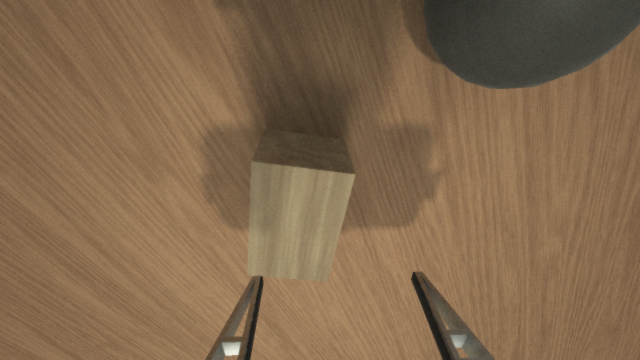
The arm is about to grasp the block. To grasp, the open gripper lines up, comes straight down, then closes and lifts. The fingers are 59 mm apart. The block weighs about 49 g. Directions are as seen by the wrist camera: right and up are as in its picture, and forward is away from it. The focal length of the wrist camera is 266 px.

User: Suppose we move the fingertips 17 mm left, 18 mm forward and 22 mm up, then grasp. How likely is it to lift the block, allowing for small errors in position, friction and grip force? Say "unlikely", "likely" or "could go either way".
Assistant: likely

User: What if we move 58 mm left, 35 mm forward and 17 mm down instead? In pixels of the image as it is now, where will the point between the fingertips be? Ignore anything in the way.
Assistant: (223, 284)

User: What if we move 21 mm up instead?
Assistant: (338, 224)

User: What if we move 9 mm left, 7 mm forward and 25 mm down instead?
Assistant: (315, 329)

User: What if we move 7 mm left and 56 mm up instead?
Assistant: (321, 136)

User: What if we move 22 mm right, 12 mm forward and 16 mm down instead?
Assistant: (385, 303)

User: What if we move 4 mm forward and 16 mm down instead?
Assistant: (337, 312)

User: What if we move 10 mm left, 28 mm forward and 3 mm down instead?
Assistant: (313, 263)
